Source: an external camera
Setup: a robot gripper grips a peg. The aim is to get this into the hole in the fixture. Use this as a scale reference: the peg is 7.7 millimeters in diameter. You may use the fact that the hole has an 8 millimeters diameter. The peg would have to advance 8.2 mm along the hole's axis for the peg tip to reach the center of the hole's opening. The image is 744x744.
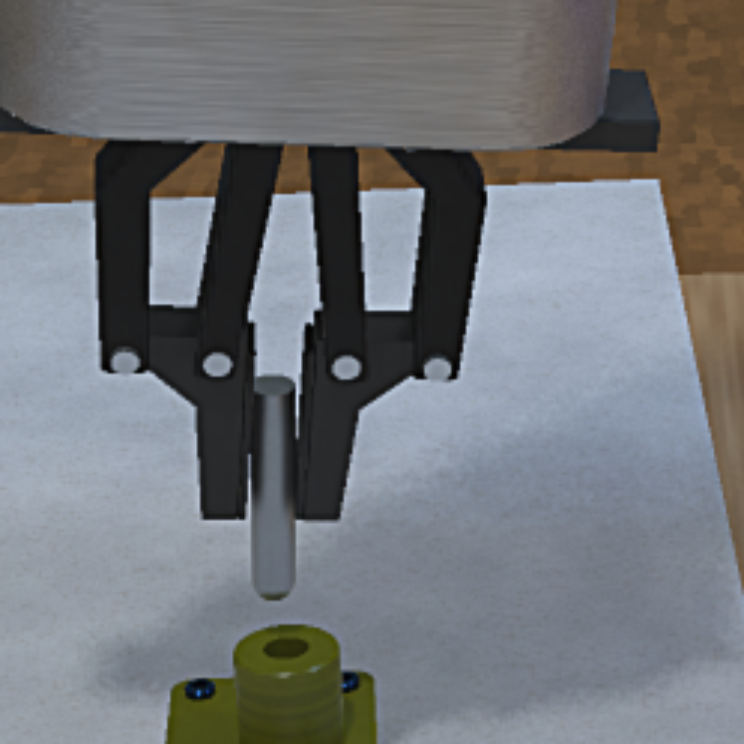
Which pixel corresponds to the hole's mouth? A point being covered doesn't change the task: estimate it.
(286, 648)

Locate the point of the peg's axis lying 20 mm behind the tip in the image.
(273, 496)

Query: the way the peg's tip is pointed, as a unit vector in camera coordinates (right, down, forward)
[-0.02, 0.92, 0.39]

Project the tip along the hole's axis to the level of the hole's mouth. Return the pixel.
(276, 639)

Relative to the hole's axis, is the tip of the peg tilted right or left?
left

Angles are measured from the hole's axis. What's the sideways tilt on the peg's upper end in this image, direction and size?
Right, 3°

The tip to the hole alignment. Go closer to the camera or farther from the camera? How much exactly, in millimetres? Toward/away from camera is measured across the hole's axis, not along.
3.4 mm closer

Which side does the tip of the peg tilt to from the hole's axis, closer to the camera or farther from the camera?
farther

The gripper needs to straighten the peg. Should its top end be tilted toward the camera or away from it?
away

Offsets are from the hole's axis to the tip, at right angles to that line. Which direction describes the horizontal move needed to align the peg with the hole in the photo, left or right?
Right

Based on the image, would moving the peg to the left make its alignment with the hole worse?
Yes
